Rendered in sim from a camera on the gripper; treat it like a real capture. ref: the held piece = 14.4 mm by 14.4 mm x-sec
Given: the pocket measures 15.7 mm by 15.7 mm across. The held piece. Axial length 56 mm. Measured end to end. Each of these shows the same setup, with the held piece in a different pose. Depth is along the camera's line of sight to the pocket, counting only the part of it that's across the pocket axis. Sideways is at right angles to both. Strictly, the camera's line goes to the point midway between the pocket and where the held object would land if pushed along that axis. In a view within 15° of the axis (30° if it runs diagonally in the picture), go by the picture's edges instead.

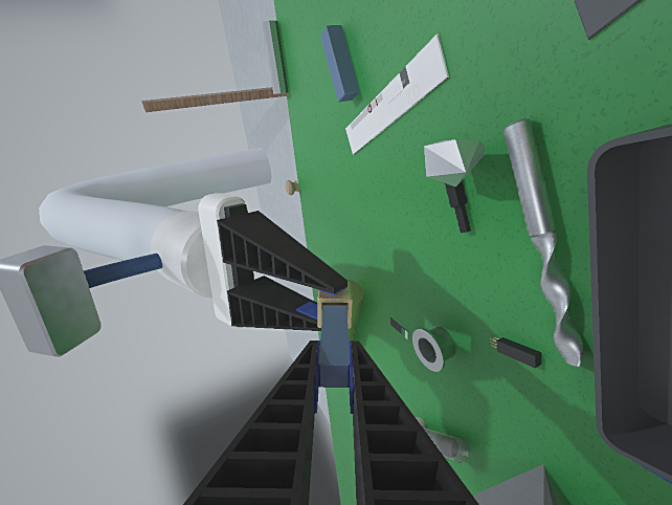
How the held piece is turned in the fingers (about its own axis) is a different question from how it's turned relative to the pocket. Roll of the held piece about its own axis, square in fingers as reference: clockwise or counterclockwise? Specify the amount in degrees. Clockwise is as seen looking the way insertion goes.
0 deg
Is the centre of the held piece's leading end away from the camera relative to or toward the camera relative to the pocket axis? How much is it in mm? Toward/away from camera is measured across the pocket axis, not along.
0.0 mm
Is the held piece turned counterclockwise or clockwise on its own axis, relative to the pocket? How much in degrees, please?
0 deg

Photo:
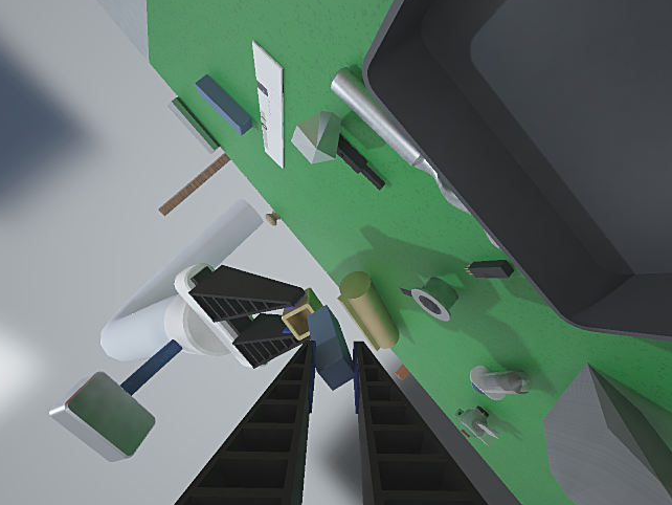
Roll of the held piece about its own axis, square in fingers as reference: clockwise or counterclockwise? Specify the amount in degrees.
Counterclockwise, 32 deg
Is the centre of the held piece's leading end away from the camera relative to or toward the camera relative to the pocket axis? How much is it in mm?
Toward, 9.4 mm
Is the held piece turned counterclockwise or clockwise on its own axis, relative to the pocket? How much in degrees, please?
Counterclockwise, 1 deg

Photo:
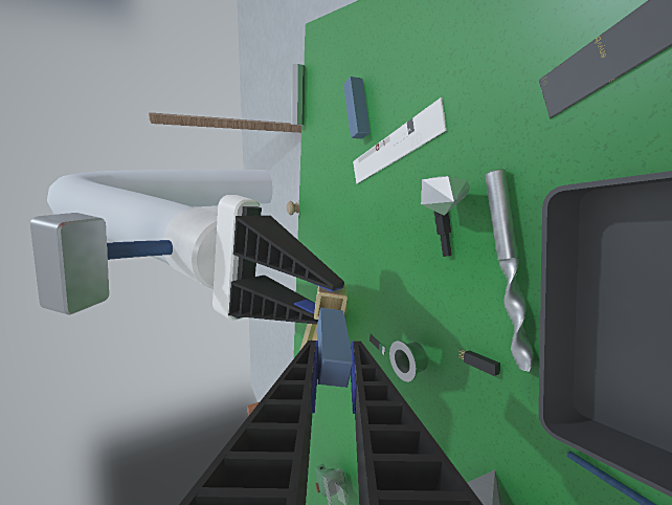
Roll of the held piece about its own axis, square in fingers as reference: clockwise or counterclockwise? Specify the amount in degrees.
Clockwise, 10 deg
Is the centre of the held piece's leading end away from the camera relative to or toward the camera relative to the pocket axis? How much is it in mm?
Toward, 5.6 mm
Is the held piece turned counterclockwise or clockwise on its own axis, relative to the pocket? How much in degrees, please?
Clockwise, 1 deg

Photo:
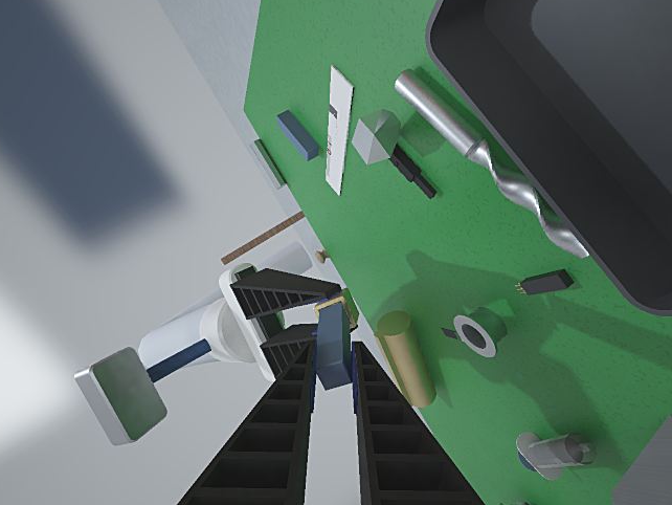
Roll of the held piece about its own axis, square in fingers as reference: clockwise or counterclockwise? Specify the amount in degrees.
Counterclockwise, 21 deg
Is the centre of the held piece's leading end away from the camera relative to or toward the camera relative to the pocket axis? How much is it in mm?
Toward, 1.9 mm
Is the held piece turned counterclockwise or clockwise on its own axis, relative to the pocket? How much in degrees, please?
Clockwise, 4 deg

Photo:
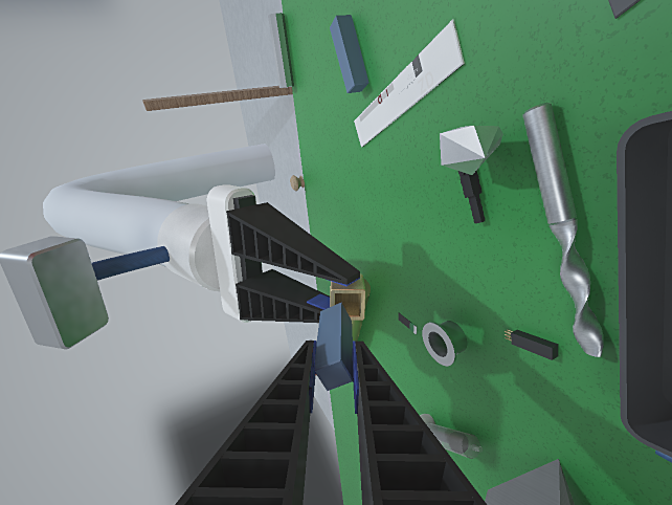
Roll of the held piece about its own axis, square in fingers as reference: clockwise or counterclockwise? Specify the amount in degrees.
Counterclockwise, 28 deg
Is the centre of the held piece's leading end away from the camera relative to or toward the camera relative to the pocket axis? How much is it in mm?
Away, 6.8 mm
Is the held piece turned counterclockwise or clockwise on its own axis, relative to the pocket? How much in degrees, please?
Counterclockwise, 28 deg
